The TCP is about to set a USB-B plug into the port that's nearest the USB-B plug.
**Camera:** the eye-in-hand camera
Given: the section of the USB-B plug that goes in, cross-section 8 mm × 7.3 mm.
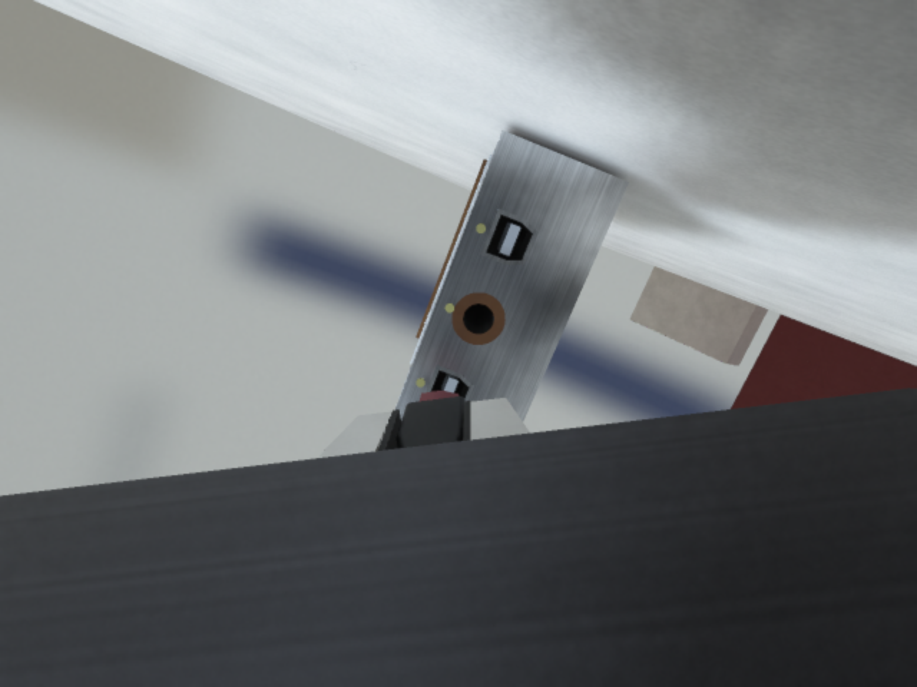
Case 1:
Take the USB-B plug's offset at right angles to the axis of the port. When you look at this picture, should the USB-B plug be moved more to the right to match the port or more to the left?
right

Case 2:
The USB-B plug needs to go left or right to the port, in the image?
Right

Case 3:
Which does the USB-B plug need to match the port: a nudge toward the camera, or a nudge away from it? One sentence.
It needs a nudge away from the camera.

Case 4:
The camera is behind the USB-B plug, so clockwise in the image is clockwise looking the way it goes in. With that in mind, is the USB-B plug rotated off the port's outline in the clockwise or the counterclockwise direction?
It's rotated off in the counterclockwise direction.

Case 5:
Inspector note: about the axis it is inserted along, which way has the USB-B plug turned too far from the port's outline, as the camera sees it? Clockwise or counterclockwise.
counterclockwise

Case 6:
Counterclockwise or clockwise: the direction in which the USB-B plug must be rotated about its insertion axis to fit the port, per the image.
clockwise
